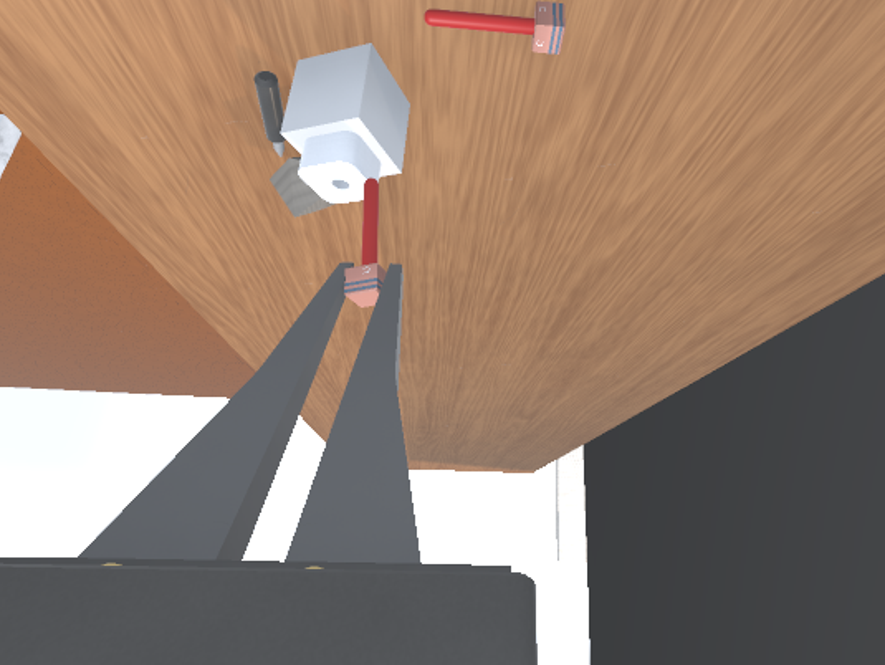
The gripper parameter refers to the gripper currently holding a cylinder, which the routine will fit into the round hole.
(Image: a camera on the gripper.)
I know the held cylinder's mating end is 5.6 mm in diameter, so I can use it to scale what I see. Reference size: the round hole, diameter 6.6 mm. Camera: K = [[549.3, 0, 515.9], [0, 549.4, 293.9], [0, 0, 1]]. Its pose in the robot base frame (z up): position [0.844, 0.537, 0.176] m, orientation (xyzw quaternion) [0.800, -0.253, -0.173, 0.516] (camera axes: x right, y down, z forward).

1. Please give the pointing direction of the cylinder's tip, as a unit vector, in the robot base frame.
[-0.08, 0.06, -0.99]
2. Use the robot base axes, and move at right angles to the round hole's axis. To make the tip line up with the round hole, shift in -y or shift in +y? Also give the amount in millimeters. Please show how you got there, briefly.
Move right ≈ -10.9 mm, along [0.56, -0.83, 0.00]
Move away from the camera ≈ 8.8 mm, along [-0.83, -0.56, 0.00]
y: -10.9 × -0.83 + 8.8 × -0.56 = 4.1 mm
Final answer: 4.1 mm +y
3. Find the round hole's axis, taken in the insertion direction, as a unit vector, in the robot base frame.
[0.00, 0.00, -1.00]
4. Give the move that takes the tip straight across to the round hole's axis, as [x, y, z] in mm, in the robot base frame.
[-13.4, 4.1, 0.0]
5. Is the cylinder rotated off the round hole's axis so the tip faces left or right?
Left
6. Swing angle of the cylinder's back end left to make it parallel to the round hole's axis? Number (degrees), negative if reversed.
5
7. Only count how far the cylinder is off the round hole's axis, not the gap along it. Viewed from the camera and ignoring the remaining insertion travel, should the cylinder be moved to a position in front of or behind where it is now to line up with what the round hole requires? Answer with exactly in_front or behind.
behind
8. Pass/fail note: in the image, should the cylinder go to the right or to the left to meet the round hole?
To the left
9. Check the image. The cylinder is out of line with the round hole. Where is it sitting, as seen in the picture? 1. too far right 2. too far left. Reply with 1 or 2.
1
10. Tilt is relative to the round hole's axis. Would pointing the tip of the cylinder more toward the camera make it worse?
No
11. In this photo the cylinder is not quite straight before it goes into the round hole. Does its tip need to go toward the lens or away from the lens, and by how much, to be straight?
Toward the lens, 2°
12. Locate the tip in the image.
(371, 179)
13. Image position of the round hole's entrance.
(340, 185)
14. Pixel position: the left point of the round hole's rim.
(331, 183)
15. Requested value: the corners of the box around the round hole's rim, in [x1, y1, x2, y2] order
[331, 180, 349, 190]
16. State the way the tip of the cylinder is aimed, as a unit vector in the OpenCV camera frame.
[-0.08, -0.91, 0.41]
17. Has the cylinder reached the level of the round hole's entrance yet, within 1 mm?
Yes
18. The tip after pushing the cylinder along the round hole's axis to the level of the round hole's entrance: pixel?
(371, 179)
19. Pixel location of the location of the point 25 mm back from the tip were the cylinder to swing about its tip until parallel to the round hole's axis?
(363, 236)
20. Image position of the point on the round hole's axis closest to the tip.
(340, 185)
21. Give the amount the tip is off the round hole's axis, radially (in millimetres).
14.0
